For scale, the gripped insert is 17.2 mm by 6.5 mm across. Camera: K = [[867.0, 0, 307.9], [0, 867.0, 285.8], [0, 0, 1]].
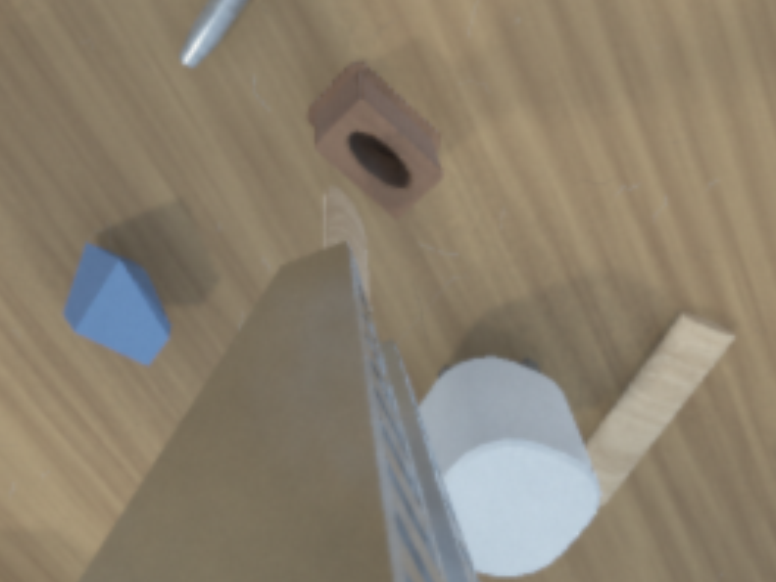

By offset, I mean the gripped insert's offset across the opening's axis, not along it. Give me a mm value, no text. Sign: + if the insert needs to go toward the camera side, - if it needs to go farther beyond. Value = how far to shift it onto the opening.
7.2
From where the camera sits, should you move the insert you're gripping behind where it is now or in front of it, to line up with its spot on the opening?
In front
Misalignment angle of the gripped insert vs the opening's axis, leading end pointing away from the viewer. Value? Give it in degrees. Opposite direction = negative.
0
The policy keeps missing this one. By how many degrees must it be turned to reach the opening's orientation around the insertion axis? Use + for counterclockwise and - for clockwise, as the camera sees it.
24°
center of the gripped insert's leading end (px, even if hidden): (345, 220)
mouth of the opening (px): (379, 161)
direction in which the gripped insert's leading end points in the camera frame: [0.02, -0.49, 0.87]
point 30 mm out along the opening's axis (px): (389, 219)
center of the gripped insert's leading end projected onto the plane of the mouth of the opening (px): (343, 195)
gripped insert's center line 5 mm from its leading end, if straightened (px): (345, 230)
